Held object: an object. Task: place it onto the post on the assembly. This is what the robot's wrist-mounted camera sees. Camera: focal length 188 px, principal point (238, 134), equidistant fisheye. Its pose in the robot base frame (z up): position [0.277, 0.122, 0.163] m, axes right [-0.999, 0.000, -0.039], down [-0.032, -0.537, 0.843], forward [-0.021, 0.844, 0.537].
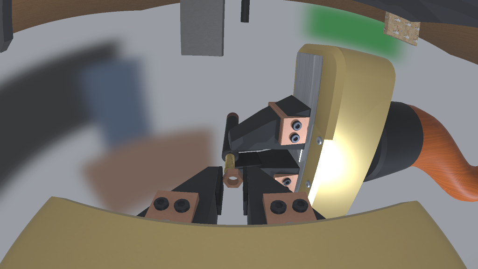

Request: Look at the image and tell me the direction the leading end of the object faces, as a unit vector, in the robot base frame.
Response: [-0.01, 0.99, 0.13]

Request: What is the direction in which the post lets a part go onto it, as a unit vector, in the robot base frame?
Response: [0.00, 1.00, 0.09]

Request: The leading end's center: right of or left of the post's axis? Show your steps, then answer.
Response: Leading end at (233, 175), post at (229, 172)
Gap along the axis ≈ 2.7 mm
Pushed straight on, it lands at (233, 172)
Its miss has a component of 4.1 px right
Scale that way ≈ 1.76 px/mm
Offset = 4.1 / 1.76 = 2.3 mm
Answer: Right

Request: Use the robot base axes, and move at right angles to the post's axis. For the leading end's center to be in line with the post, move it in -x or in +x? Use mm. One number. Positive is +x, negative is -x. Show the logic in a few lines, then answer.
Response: Move right ≈ -2.3 mm, along [-1.00, 0.00, 0.02]
Move away from the camera ≈ 0.2 mm, along [0.02, -0.09, 1.00]
x: -2.3 × -1.0 + 0.2 × 0.02 = 2.3 mm
Answer: 2.3

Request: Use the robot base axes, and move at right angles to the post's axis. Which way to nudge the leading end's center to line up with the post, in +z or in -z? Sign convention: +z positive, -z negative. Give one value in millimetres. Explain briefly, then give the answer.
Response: Move right ≈ -2.3 mm, along [-1.00, 0.00, 0.02]
Move away from the camera ≈ 0.2 mm, along [0.02, -0.09, 1.00]
z: -2.3 × 0.02 + 0.2 × 1.0 = 0.2 mm
Answer: 0.2

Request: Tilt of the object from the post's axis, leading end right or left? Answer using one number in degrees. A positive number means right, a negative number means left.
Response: 0

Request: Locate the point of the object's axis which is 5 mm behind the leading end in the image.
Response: (232, 181)

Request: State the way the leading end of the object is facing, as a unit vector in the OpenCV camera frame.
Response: [0.00, -0.42, 0.91]

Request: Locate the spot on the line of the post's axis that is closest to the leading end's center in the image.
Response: (228, 175)
